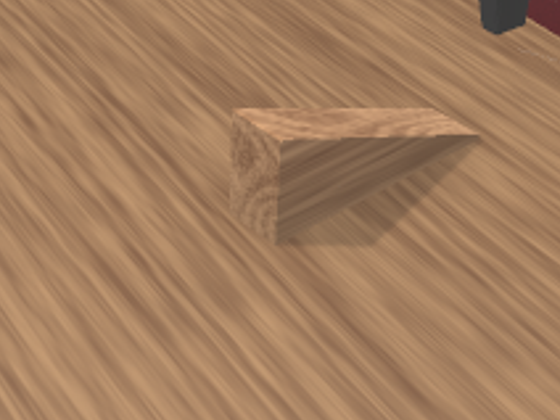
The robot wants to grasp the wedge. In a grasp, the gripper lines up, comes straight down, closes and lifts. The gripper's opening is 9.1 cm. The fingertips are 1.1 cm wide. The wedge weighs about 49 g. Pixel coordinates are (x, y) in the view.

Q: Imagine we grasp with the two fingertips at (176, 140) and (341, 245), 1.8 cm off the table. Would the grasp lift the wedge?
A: Yes.
